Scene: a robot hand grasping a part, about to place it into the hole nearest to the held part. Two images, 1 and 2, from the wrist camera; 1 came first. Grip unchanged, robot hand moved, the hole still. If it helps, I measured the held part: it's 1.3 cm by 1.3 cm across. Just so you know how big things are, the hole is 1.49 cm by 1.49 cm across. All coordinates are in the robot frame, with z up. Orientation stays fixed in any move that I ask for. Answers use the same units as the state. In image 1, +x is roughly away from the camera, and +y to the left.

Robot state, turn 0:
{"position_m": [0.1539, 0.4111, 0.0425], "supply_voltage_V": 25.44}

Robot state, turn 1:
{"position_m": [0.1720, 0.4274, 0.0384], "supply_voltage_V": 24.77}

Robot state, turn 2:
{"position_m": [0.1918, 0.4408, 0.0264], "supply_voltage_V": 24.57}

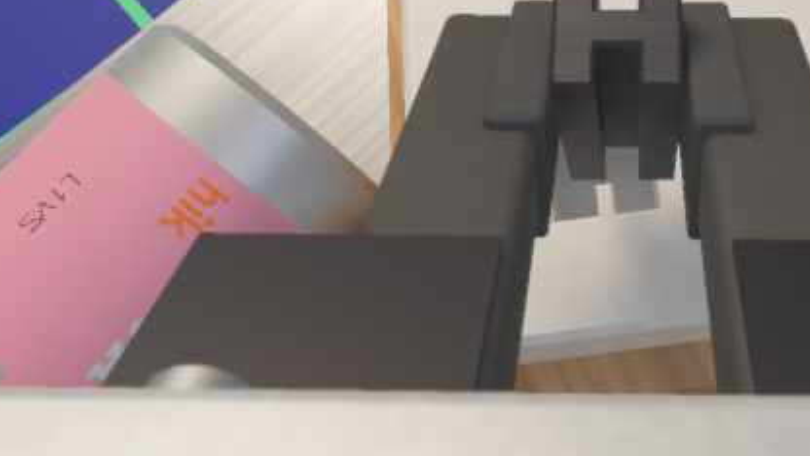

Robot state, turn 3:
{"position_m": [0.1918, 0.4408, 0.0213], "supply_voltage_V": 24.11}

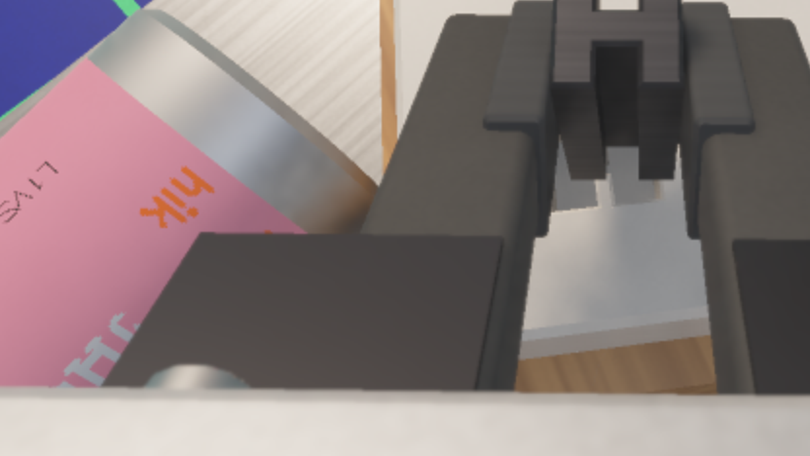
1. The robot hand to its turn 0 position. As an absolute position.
[0.1539, 0.4111, 0.0425]
